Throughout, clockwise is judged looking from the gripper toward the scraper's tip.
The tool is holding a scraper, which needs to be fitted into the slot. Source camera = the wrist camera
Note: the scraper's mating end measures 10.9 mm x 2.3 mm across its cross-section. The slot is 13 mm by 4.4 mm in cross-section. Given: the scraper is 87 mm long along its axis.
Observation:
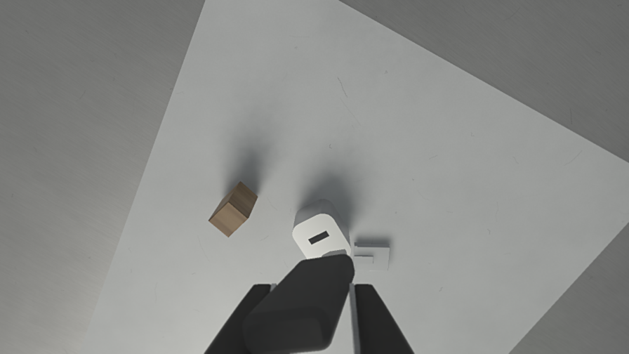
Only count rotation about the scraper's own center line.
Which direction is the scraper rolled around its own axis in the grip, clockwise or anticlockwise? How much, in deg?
Anticlockwise, 11°
